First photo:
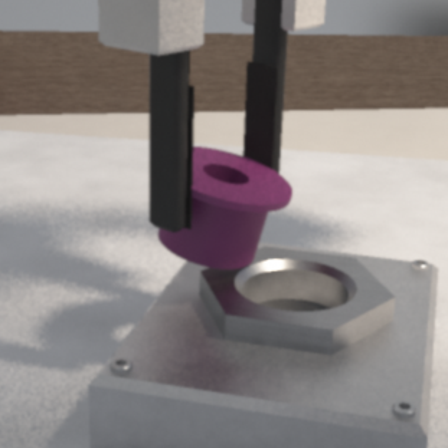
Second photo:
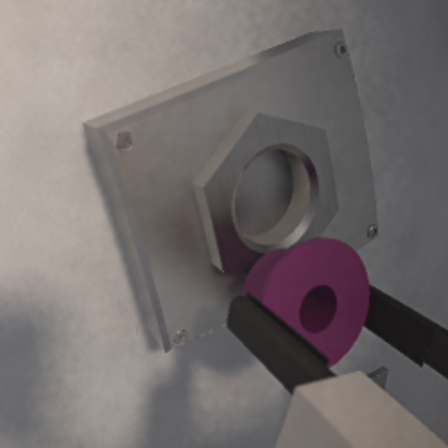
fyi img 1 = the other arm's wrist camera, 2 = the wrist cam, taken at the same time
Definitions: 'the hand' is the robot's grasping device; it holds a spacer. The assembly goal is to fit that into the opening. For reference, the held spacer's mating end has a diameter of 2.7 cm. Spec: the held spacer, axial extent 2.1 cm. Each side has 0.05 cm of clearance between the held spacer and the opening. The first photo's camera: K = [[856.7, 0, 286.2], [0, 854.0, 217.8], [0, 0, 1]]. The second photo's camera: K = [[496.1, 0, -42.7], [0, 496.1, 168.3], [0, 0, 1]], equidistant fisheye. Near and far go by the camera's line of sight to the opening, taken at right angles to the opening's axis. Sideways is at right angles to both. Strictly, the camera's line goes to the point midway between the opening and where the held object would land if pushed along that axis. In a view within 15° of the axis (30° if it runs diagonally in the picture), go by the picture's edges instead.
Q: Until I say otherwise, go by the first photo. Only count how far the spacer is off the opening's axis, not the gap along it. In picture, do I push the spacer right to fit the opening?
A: Yes

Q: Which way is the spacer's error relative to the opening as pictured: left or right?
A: Left

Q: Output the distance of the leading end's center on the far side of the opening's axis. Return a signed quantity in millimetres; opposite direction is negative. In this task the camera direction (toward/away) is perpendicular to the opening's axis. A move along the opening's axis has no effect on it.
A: 12.4

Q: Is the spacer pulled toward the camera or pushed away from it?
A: pushed

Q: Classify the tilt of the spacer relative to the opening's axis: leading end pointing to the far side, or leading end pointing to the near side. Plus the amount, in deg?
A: far side, 2°

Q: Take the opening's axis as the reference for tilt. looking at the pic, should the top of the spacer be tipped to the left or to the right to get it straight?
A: left

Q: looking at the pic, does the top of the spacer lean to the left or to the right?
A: right
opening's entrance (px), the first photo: (295, 283)
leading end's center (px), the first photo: (206, 244)
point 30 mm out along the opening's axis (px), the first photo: (303, 174)
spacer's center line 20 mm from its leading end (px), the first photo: (225, 177)
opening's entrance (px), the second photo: (277, 199)
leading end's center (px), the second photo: (280, 293)
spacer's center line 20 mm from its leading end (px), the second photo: (316, 308)
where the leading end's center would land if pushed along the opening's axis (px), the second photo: (272, 287)
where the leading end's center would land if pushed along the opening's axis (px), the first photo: (206, 260)
